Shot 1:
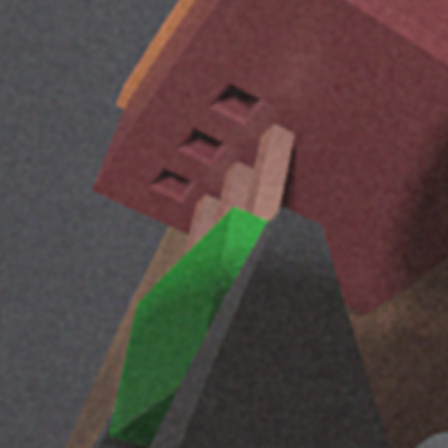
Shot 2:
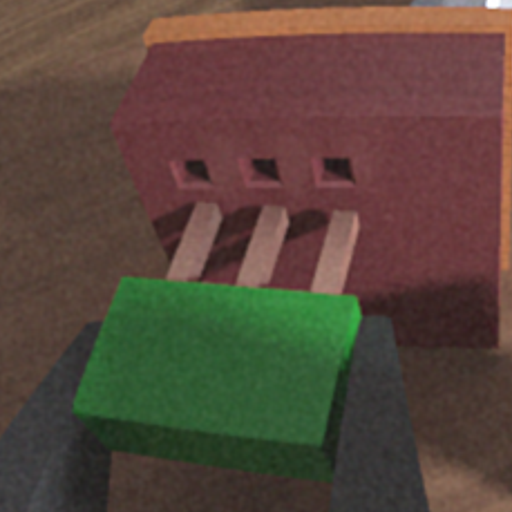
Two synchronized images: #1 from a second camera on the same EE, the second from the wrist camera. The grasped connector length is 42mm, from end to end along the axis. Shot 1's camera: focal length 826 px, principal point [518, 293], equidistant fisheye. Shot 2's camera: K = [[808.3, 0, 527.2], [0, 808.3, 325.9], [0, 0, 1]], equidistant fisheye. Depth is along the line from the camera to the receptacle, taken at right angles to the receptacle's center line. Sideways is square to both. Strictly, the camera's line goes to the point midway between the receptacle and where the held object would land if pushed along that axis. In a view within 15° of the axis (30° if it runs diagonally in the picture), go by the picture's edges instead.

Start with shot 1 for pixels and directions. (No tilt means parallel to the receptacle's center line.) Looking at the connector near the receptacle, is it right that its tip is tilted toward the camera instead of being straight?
Yes

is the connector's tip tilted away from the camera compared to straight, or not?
no

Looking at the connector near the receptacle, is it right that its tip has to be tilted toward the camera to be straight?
No

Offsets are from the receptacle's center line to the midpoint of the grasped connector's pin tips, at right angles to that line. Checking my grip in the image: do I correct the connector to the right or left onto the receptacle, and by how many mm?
Left, 7 mm

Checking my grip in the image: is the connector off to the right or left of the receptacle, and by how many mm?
Right, 7 mm

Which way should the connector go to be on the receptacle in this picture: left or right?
left
